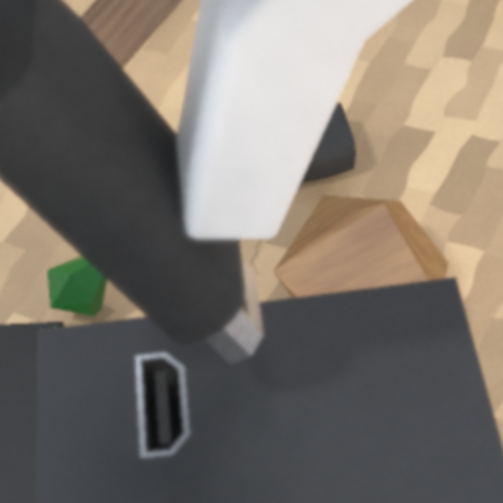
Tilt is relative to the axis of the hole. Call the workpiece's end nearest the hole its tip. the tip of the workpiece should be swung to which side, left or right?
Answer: left

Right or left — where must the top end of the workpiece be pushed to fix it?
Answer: It must be pushed to the right.

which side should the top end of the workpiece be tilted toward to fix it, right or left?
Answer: right

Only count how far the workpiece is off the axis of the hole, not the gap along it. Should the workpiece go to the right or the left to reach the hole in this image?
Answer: The left

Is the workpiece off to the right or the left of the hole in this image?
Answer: The right

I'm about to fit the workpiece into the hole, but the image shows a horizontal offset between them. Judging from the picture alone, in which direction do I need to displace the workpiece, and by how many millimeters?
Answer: Left, 10.9 mm.

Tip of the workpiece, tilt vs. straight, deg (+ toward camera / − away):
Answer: 2.7°

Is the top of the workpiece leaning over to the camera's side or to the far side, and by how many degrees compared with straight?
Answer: To the far side, 2.7 degrees.

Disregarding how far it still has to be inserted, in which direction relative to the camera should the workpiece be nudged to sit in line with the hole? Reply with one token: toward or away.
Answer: toward

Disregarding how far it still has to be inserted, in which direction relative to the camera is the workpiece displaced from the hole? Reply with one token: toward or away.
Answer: away
